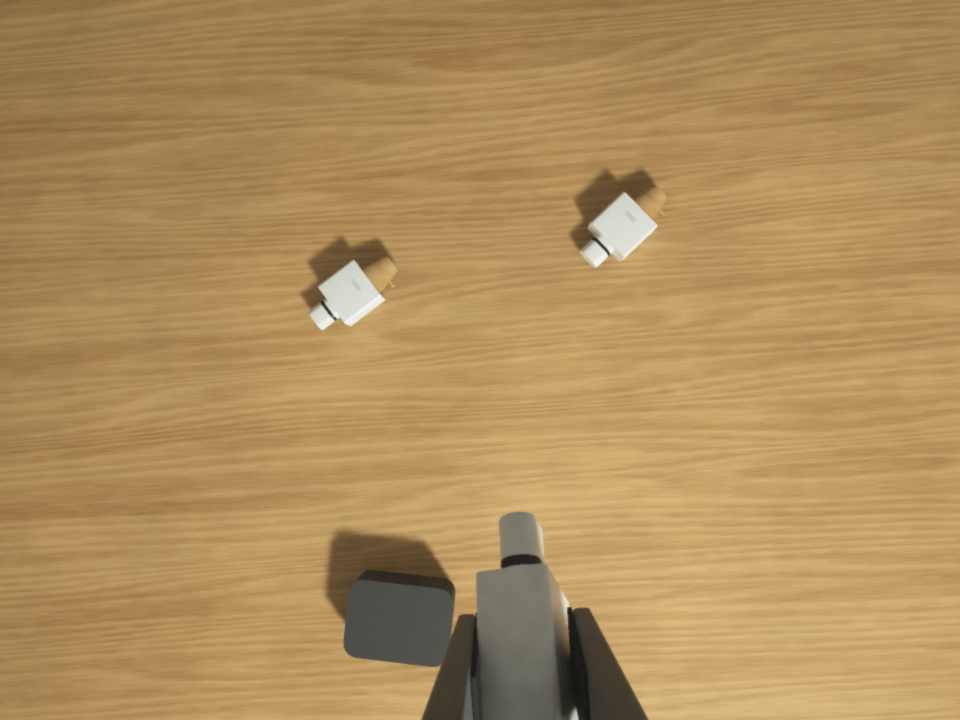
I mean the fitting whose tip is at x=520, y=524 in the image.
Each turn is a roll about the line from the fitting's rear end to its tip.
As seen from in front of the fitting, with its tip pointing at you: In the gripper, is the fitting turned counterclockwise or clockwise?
clockwise
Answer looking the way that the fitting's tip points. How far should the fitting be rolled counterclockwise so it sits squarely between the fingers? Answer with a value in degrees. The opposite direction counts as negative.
-11.3
